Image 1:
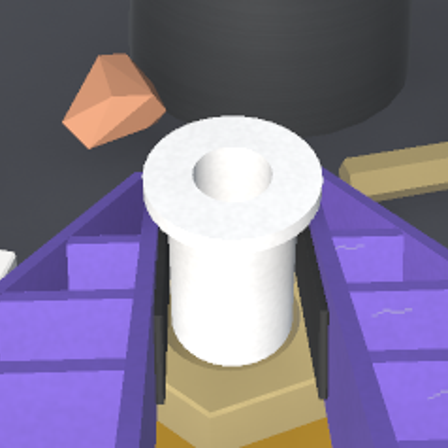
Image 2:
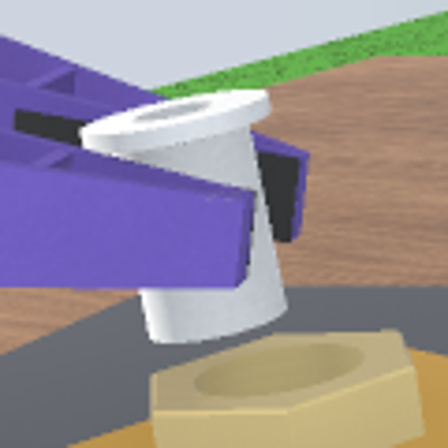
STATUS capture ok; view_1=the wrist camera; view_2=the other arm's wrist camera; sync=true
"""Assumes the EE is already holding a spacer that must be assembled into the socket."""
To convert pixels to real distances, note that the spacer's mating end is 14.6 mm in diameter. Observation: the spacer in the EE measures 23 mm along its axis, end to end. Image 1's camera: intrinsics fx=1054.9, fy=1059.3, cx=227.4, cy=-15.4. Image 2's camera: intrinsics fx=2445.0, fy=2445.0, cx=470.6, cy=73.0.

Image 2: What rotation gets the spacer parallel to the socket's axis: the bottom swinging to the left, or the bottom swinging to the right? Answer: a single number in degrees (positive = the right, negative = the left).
-2
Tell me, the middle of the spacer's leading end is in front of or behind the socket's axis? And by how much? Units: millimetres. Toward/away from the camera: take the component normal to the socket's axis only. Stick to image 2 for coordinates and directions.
Behind, 1.8 mm
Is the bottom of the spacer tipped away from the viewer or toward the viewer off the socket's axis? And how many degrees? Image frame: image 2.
Toward, 1°
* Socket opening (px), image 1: [229, 313]
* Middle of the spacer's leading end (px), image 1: [232, 315]
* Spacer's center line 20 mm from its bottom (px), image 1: [232, 191]
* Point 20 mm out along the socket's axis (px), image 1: [229, 191]
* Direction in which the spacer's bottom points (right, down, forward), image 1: [0.00, 0.85, 0.53]
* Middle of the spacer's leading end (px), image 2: [218, 321]
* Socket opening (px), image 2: [279, 369]
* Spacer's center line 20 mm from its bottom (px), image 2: [179, 136]
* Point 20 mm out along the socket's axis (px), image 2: [248, 183]
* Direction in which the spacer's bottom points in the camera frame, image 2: [0.19, 0.97, 0.14]
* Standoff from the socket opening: 5.7 mm
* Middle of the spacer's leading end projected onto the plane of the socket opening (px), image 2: [227, 374]
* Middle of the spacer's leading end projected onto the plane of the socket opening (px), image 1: [231, 348]
